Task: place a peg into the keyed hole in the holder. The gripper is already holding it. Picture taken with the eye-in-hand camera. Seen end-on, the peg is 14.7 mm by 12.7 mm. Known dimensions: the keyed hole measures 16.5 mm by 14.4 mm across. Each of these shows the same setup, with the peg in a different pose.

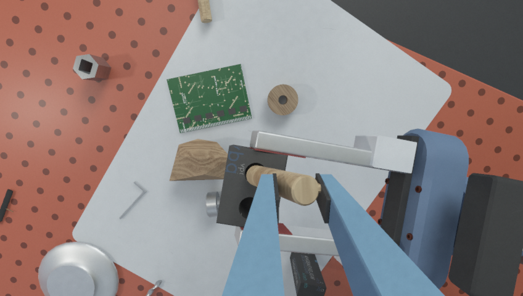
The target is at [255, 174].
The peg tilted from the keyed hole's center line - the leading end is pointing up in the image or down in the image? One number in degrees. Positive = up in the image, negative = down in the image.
-1

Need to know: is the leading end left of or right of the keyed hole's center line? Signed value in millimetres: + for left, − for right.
0.1

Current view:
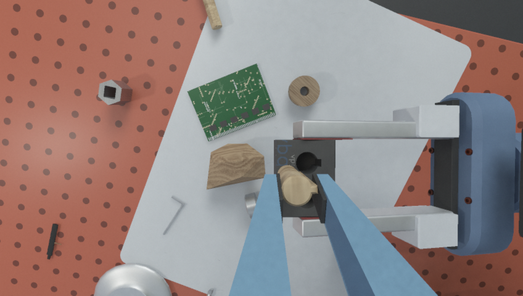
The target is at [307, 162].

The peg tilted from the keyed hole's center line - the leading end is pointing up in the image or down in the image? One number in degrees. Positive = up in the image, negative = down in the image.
-1

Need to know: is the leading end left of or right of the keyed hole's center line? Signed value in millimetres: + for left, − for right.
13.0

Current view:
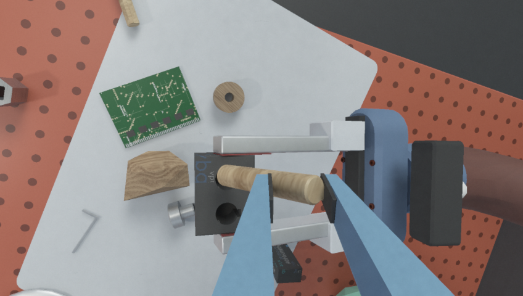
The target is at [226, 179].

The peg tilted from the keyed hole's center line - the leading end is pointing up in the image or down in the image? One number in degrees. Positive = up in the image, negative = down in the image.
0

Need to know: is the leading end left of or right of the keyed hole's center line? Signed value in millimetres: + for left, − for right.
2.0

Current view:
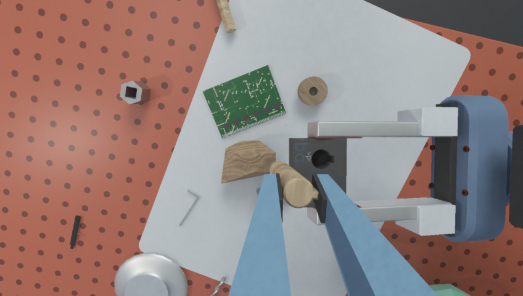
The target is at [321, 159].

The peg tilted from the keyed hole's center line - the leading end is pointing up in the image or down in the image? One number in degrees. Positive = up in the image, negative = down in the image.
1

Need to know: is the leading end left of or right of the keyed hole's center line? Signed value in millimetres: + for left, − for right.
32.0

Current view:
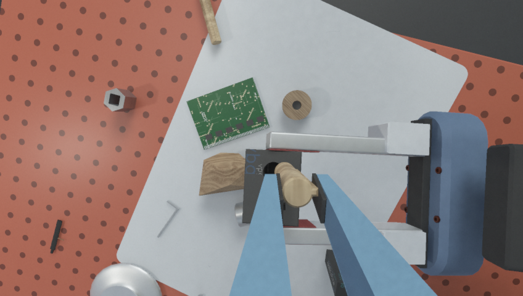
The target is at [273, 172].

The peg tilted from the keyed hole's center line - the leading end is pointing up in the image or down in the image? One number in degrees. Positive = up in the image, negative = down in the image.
4

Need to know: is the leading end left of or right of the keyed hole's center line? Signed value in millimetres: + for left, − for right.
-7.2

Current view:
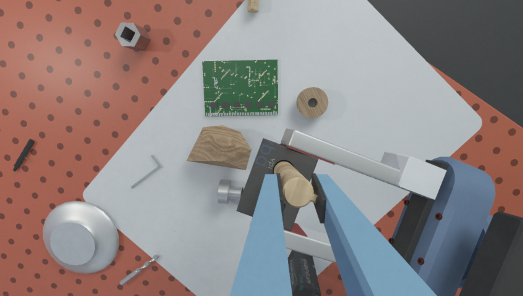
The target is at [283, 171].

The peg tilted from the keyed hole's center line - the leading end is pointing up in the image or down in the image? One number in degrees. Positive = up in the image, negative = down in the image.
0

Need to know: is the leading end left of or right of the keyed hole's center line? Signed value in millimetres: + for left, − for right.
0.3

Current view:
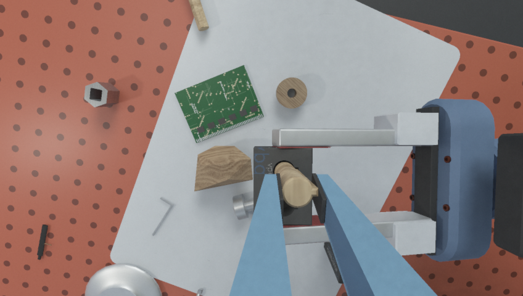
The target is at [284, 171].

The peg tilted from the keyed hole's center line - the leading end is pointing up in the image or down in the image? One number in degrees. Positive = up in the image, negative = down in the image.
0

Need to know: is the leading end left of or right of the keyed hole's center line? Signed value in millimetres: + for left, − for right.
0.0
